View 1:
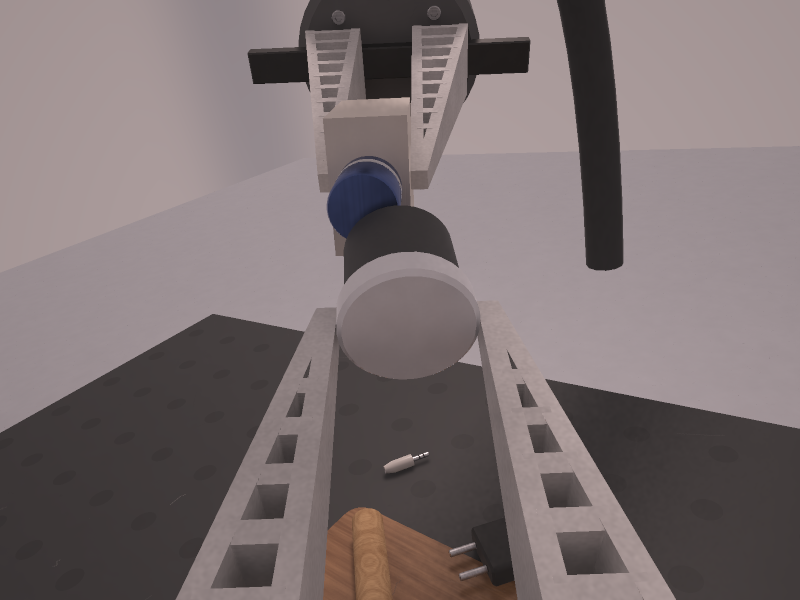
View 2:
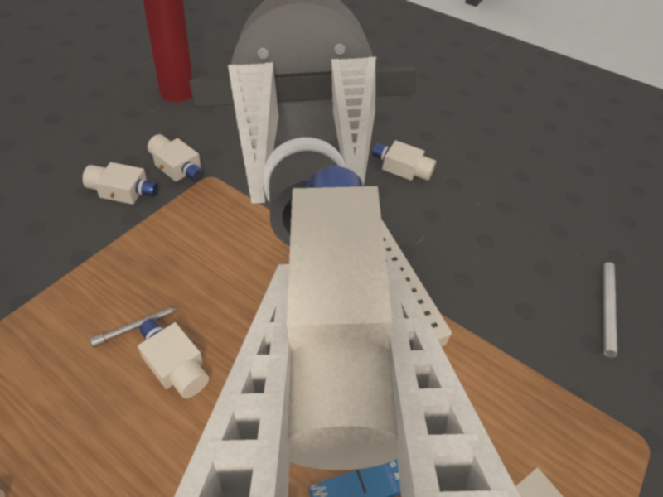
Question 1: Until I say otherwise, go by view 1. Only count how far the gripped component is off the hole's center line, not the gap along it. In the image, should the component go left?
No
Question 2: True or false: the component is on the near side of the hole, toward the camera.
True
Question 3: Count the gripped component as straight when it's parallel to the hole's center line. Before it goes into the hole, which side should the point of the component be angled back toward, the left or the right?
It should be angled back toward the right.
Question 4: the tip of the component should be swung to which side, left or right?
right
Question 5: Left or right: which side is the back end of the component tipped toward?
Right
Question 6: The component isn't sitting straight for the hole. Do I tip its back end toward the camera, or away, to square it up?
Toward
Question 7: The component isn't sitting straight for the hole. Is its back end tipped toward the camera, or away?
Away
